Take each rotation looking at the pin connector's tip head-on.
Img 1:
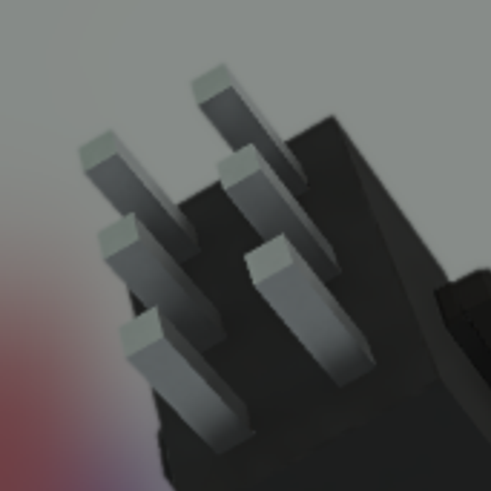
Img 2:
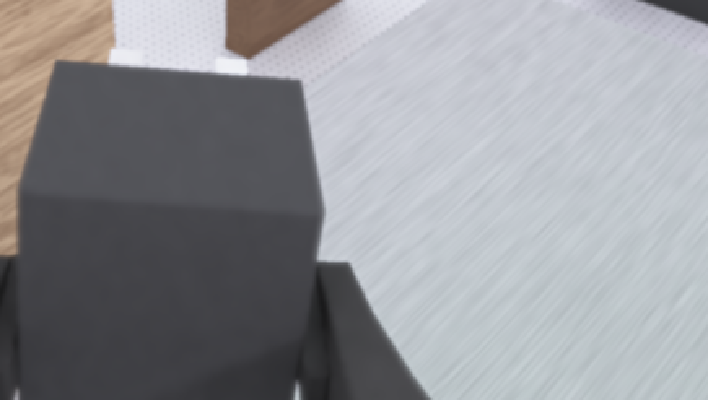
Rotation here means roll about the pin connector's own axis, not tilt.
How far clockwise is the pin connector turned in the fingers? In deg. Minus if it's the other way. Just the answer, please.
-4

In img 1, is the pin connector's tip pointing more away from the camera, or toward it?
Toward
